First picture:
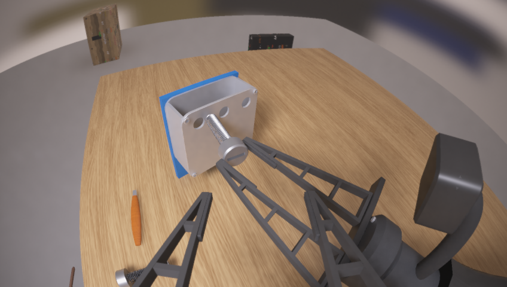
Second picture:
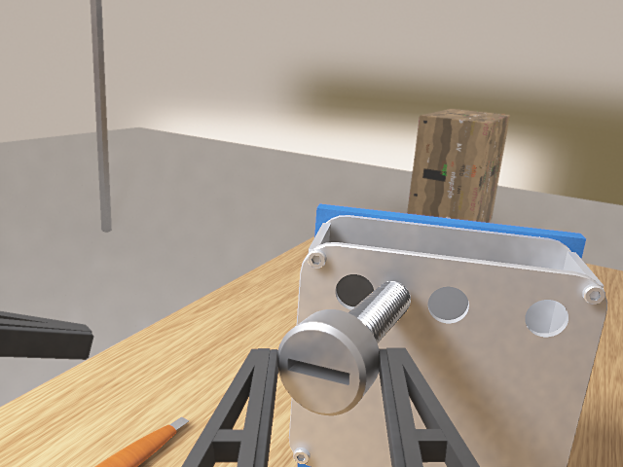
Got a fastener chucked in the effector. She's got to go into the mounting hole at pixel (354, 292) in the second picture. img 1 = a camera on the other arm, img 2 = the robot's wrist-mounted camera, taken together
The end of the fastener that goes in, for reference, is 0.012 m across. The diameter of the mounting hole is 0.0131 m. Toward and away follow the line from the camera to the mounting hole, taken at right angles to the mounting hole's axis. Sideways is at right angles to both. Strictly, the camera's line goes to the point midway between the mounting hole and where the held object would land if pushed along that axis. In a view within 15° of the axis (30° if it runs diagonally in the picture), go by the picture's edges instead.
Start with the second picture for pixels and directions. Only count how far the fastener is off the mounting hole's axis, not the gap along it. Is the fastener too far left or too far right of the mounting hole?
right
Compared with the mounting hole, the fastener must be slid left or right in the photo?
Left
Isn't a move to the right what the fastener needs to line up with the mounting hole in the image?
No
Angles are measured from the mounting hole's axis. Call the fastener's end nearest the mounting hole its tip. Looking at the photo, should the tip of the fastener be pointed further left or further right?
It should be pointed further left.
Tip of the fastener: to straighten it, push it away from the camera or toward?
Toward
